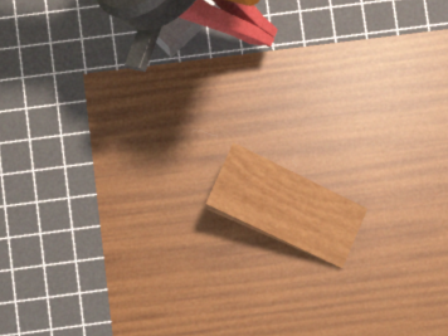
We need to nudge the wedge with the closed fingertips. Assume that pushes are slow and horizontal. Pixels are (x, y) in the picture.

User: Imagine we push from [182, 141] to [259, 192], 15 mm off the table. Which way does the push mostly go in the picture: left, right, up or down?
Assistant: right

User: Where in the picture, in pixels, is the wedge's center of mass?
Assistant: [268, 199]

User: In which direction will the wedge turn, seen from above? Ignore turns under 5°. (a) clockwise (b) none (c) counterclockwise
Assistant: b
